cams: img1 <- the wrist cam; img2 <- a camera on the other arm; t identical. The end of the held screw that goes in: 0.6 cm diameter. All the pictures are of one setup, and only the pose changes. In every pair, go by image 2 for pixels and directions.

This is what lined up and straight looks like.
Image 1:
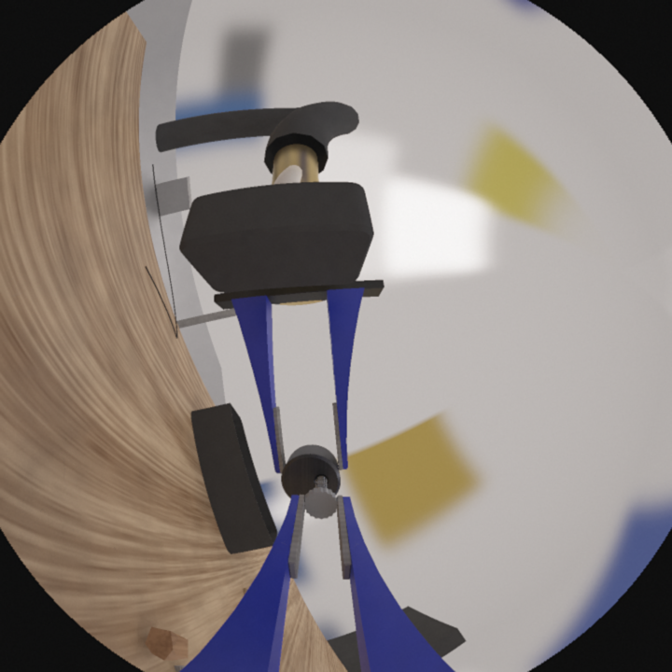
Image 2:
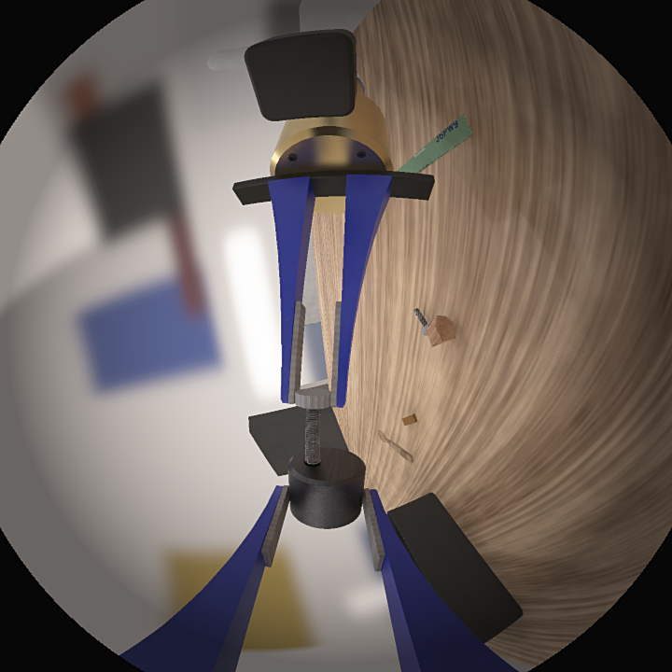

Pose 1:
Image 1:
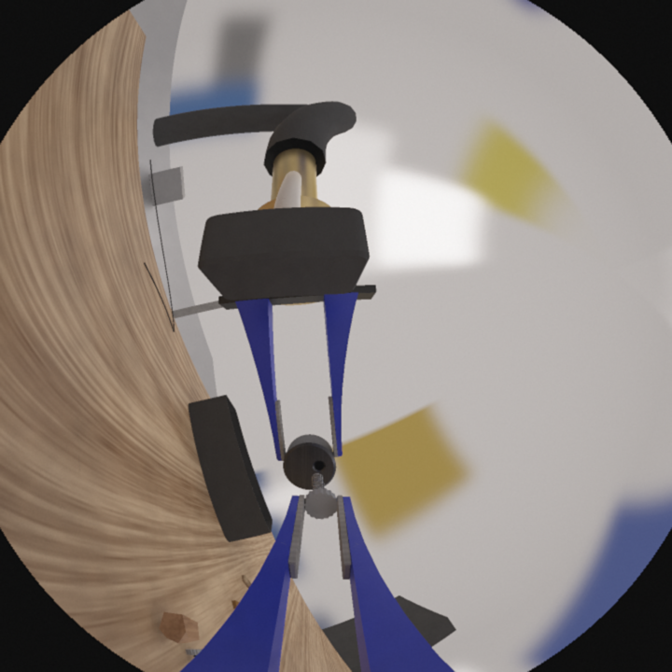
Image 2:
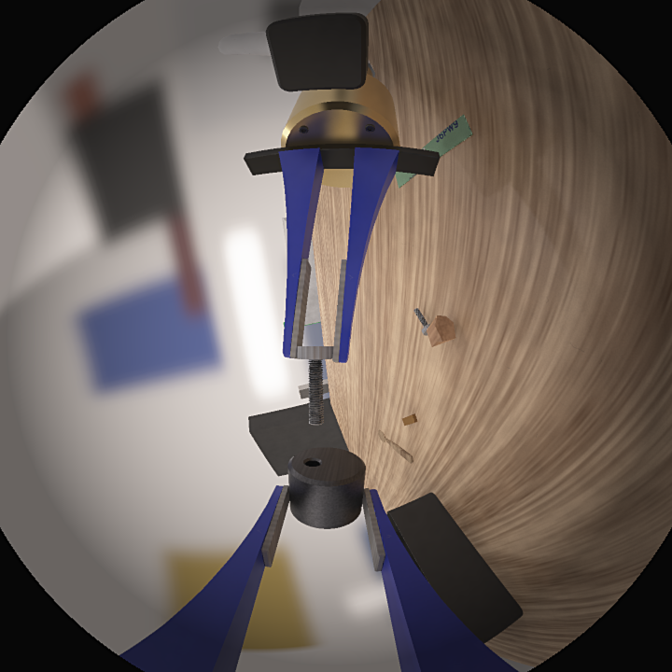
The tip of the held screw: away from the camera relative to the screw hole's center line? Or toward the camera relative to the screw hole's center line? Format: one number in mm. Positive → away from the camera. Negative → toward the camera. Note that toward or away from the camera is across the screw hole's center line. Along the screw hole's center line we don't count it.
-0.3

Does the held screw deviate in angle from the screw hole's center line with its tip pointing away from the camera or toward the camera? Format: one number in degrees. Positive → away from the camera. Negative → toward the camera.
-3

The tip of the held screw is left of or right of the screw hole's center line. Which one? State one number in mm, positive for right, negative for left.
1.3
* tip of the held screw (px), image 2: (316, 423)
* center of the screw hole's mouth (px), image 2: (312, 462)
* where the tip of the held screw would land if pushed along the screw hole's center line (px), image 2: (315, 462)
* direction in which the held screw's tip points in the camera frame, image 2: [0.00, 1.00, -0.06]
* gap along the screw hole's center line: 18.3 mm
